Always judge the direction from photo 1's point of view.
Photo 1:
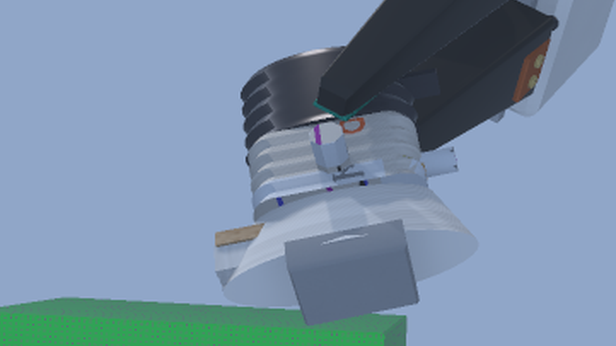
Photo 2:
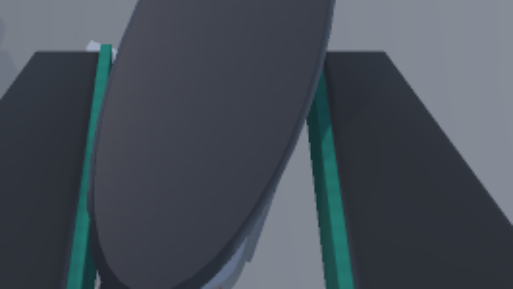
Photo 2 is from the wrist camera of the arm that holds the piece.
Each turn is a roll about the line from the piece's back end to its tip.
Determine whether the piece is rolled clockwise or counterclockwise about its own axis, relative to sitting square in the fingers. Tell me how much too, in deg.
counterclockwise, 20°
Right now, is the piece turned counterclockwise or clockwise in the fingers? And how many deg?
counterclockwise, 20°
